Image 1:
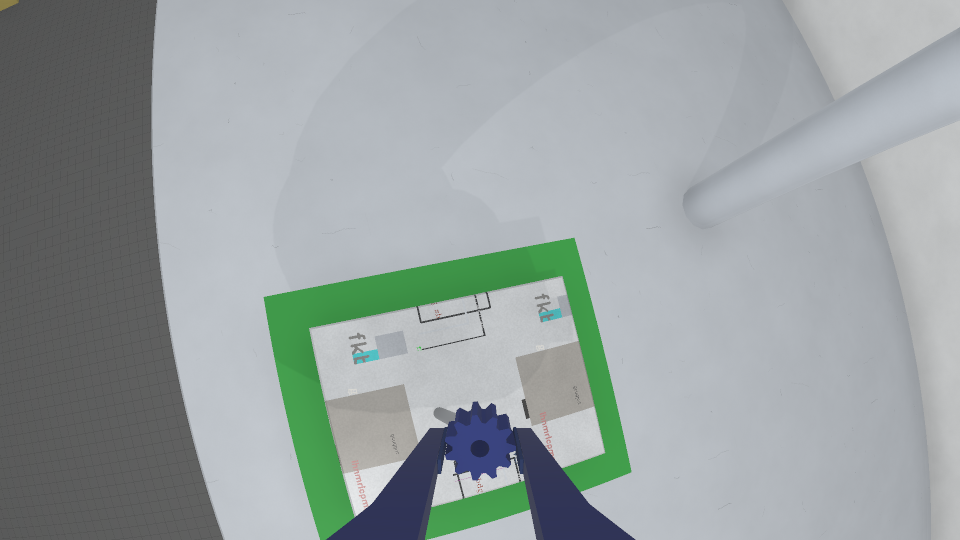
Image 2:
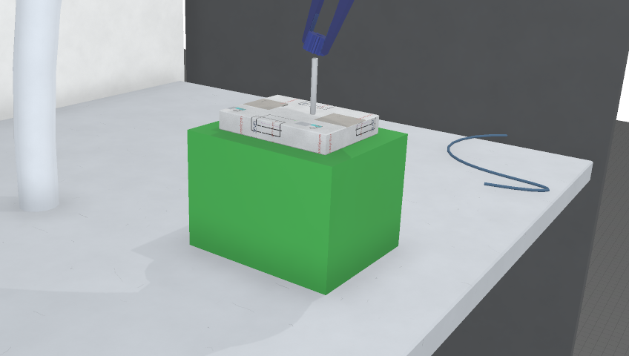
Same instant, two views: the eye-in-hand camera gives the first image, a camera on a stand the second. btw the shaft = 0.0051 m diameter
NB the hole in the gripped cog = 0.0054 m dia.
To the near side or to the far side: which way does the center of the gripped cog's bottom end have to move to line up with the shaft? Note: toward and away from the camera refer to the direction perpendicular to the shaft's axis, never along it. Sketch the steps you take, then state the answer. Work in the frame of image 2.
Image 2: leading end at (313, 51), shaft at (315, 57)
Image 1: leading end at (479, 432), shaft at (461, 423)
Let g be the gap along the axis, d the offset away from image 2's camera, and s the offset to the right in image 2
s ≈ -1.5 mm
In image 2 it looks 5.3 mm out along the axis: 0.98 g + 0.18 d = 5.3
In image 1 it looks 6.3 mm out along the axis: 0.21 g + 0.94 d - 0.27 s = 6.3
Solving: g = 4.4 mm, d = 5.3 mm
So: near side
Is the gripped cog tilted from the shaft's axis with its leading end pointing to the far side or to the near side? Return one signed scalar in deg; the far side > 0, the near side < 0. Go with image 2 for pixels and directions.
+1
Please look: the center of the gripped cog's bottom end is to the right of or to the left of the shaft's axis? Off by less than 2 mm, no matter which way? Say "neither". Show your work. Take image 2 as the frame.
Leading end at (313, 51), shaft at (315, 57)
Gap along the axis ≈ 4.5 mm
Pushed straight on, it lands at (313, 56)
Its miss has a component of 1.7 px left
Scale that way ≈ 1.14 px/mm
Offset = 1.7 / 1.14 = 1.5 mm
So: neither
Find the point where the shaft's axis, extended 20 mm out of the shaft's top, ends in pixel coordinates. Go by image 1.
(475, 429)
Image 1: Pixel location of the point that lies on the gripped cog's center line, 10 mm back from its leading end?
(479, 442)
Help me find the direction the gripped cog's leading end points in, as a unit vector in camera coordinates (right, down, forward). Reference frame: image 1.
[0.00, 0.00, 1.00]
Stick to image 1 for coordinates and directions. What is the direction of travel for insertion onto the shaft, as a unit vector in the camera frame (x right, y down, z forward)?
[-0.22, 0.21, 0.95]
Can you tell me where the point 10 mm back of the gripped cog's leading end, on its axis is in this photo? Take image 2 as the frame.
(317, 40)
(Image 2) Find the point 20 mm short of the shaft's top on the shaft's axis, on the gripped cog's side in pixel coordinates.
(315, 34)
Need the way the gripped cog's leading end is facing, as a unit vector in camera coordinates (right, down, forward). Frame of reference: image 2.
[-0.34, 0.88, 0.33]
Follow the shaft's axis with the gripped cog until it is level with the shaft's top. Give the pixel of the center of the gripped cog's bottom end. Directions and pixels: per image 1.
(476, 430)
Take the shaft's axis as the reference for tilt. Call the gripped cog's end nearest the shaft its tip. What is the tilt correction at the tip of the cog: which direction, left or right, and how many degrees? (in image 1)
Left, 13°
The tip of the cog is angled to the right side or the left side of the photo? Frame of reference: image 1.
It is angled to the right side.
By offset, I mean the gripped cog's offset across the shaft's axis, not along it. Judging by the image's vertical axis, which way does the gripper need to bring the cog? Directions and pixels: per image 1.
Up
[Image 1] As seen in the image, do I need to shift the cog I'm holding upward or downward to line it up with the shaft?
upward
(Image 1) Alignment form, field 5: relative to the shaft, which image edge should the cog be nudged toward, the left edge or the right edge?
Left edge
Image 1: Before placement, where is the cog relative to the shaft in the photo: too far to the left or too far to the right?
It's too far to the right.
